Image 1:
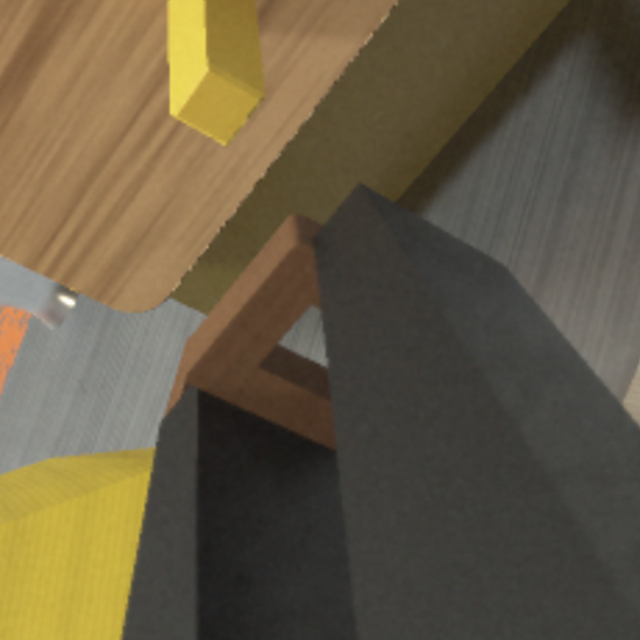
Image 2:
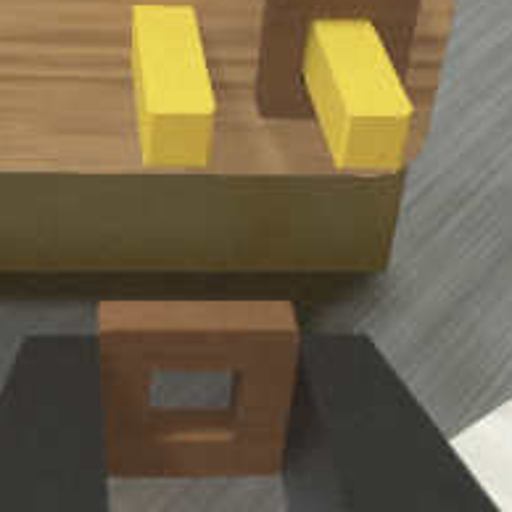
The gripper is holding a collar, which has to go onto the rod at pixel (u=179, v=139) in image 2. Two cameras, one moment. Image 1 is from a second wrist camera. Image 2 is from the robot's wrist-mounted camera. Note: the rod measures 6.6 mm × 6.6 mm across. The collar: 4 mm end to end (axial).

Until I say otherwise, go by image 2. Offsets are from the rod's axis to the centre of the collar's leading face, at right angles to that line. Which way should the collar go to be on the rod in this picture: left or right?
right
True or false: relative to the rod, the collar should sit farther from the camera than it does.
False
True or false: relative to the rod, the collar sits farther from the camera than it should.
True
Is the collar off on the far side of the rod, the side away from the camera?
Yes
